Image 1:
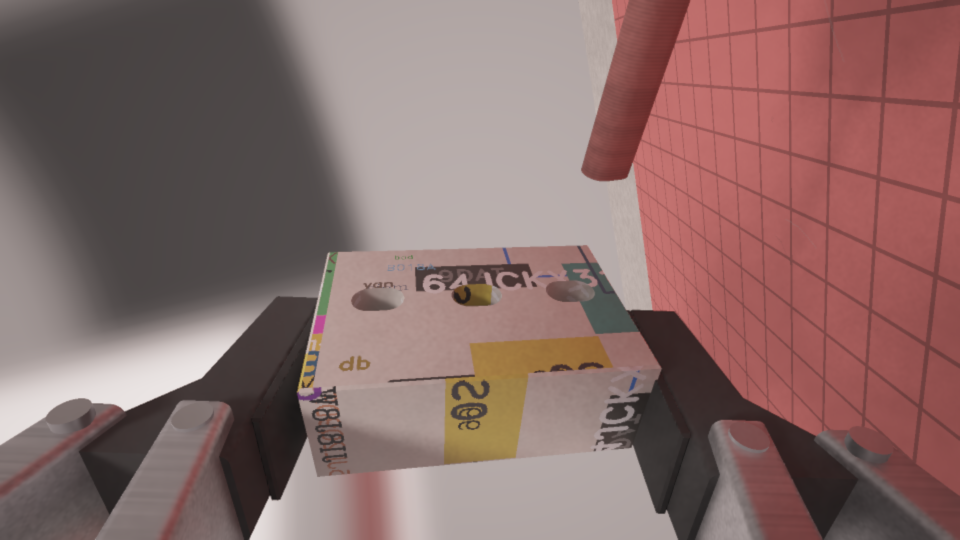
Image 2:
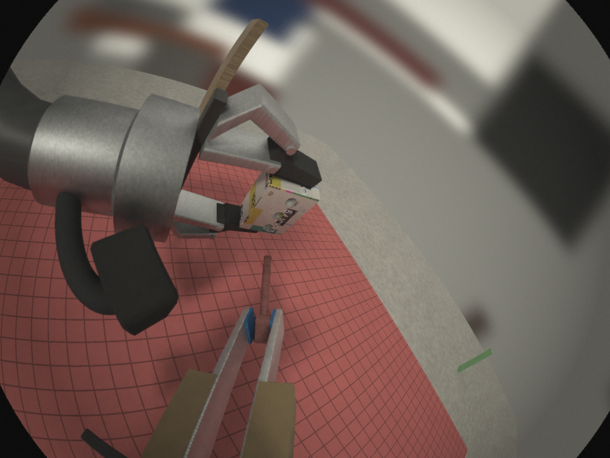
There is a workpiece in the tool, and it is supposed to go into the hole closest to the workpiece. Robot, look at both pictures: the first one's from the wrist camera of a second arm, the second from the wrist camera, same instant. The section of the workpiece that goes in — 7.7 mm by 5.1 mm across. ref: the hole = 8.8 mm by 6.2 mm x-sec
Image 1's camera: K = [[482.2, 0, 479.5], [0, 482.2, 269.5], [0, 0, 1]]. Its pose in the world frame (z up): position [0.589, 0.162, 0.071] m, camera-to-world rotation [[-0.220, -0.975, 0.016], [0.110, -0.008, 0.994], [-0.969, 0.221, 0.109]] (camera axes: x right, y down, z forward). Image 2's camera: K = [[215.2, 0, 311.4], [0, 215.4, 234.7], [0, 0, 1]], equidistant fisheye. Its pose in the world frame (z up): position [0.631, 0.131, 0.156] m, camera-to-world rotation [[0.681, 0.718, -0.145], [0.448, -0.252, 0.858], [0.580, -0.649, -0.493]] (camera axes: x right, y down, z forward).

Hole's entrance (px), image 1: [570, 290]
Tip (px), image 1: [604, 172]
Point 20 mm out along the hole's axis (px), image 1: [590, 188]
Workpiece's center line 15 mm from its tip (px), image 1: [636, 71]
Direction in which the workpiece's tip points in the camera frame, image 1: [-0.12, 0.76, 0.64]
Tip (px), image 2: [267, 257]
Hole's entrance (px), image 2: [267, 227]
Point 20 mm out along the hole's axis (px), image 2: [268, 252]
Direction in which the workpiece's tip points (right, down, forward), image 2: [0.00, -0.89, 0.45]
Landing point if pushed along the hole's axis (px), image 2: [266, 228]
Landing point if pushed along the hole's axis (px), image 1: [579, 290]

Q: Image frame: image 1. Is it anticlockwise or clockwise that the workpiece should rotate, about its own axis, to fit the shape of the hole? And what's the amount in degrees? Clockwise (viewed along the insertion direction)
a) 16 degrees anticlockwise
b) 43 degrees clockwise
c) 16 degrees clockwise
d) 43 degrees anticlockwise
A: c

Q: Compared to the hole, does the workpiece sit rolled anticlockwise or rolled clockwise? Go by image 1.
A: Anticlockwise

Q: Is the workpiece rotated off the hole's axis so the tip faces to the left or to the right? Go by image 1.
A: Left

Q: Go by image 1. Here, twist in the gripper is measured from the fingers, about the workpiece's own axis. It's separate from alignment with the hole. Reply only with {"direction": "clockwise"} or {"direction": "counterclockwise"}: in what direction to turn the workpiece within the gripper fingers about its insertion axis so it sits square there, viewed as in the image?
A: {"direction": "counterclockwise"}

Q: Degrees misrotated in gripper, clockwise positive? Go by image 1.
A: +18°

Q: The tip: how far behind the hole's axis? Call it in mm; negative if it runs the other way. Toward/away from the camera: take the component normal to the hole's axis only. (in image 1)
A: 0.6

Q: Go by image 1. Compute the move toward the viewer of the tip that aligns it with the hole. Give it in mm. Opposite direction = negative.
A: 0.6

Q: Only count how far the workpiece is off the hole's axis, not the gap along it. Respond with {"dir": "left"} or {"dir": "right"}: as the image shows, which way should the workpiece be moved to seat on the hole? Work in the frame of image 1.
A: {"dir": "left"}

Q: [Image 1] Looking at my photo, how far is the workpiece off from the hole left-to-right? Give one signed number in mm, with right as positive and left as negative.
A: +1.6 mm

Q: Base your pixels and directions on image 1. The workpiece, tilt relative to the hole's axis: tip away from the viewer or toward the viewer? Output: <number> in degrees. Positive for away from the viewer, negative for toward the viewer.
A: 4

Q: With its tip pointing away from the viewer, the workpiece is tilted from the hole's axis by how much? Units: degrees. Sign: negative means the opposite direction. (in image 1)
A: 4

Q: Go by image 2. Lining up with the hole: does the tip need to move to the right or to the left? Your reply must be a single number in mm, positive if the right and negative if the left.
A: 0.7
